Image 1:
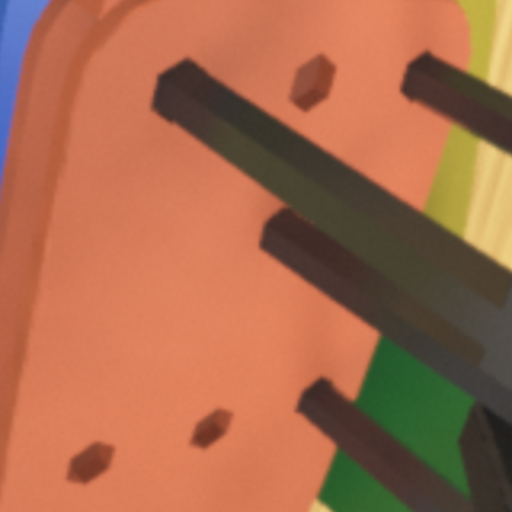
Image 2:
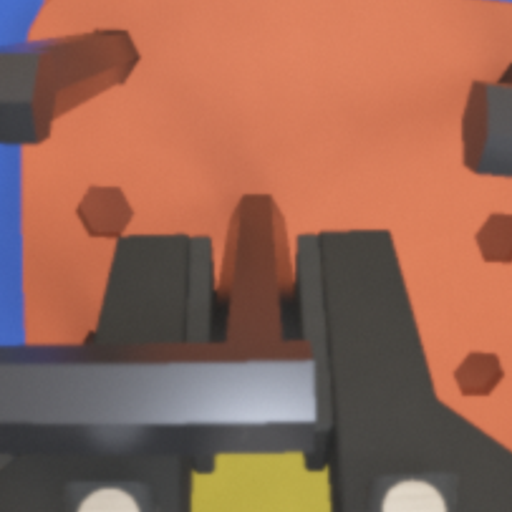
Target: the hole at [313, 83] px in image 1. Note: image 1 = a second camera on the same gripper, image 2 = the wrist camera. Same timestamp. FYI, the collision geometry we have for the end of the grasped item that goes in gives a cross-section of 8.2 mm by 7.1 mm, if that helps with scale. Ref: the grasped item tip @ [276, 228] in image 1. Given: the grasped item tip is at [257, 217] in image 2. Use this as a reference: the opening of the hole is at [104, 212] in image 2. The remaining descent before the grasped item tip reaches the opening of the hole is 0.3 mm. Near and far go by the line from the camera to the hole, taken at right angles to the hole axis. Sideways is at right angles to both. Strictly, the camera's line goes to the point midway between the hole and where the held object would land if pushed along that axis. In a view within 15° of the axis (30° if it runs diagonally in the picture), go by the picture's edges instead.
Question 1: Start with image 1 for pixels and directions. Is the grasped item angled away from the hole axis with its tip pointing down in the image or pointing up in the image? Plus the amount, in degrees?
2 degrees down
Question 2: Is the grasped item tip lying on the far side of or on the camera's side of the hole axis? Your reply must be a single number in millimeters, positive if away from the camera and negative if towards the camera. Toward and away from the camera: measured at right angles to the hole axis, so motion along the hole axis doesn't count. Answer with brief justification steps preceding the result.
Image 1: tip at [276, 228], hole at [313, 83]
Image 2: tip at [257, 217], hole at [104, 212]
Let g be the gap along the axis, d the offset away from image 1's camera, and s the offset downward in image 1
s ≈ 19.9 mm
In image 1 it looks 6.3 mm out along the axis: 0.77 g + 0.63 d - 0.06 s = 6.3
In image 2 it looks -12.3 mm out along the axis: 0.29 g - 0.95 d - 0.08 s = -12.3
Solving: g = 0.4 mm, d = 11.4 mm
Answer: 11.4
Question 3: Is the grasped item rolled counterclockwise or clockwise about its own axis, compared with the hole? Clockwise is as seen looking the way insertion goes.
counterclockwise
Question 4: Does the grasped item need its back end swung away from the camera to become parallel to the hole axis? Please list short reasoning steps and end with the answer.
Tip at [276, 228]
30 mm back along its center line: [432, 333]
If it were straight, that would be at [424, 339]
The difference has a component of 3.4 px away from the camera
At about 3.46 px/mm, that's 3.4 / 3.46 = 1.0 mm
Its back end leans asin(1.0 / 30) = 2° that way, so its tip points towards the camera
Answer: no
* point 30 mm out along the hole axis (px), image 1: [477, 180]
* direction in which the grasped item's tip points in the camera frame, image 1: [-0.60, -0.34, 0.73]
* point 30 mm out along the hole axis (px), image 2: [61, 274]
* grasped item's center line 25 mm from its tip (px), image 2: [256, 259]
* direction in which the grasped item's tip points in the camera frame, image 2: [-0.04, -0.28, 0.96]
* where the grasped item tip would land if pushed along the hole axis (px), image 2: [257, 217]
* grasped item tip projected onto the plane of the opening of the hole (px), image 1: [275, 227]
